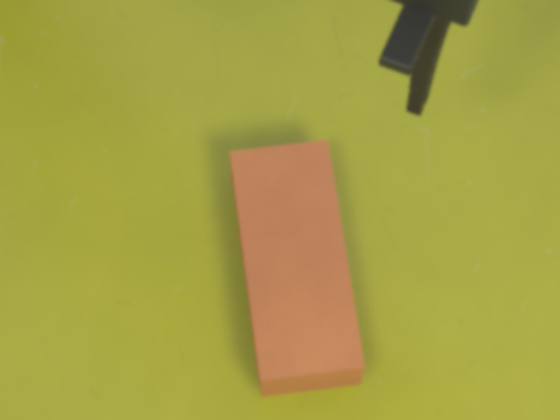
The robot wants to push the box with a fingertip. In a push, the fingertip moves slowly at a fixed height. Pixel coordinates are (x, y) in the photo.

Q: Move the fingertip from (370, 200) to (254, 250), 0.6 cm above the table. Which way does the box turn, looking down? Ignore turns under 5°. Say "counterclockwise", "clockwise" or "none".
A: counterclockwise
